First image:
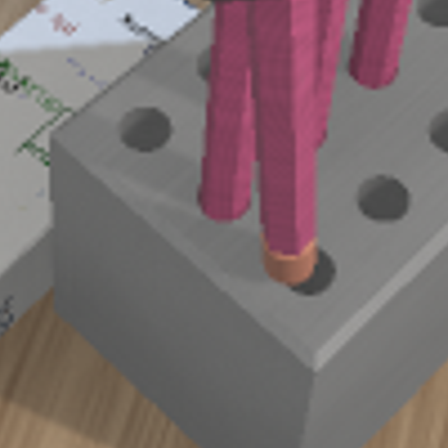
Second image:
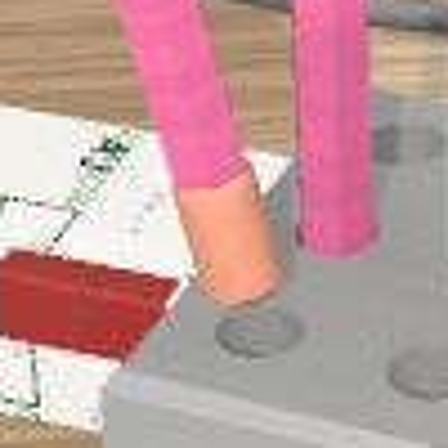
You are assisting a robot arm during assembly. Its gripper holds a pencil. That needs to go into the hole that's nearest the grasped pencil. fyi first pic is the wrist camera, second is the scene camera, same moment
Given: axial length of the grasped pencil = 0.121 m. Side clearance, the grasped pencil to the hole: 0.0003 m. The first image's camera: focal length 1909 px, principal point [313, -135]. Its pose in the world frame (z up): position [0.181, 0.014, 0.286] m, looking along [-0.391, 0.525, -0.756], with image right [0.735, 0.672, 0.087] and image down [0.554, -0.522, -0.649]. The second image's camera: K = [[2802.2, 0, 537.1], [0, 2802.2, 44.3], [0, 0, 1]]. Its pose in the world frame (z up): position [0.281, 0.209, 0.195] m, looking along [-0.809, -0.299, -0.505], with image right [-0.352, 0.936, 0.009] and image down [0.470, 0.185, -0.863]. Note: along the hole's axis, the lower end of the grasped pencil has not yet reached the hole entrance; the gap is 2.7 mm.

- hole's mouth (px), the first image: [307, 269]
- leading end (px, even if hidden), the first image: [289, 261]
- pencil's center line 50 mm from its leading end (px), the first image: [284, 119]
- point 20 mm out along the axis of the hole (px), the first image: [320, 193]
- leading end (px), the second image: [246, 288]
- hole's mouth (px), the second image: [260, 330]
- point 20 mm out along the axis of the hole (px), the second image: [250, 129]
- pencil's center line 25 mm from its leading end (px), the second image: [169, 35]
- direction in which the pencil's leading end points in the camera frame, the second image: [0.20, 0.85, 0.49]
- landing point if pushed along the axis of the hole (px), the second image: [247, 314]
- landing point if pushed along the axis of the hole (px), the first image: [287, 271]
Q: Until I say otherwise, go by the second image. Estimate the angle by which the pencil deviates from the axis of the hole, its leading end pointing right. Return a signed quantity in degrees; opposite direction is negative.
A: 12
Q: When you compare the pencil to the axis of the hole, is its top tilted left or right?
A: left
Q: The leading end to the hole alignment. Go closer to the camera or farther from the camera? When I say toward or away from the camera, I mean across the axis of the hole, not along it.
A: closer
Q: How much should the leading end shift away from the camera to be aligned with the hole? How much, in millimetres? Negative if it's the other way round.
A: -2.5
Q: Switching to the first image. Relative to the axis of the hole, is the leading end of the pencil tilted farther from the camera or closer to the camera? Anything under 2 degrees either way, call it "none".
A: farther
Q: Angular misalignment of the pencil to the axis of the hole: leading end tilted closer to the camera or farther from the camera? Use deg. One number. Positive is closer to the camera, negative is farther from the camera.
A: -11
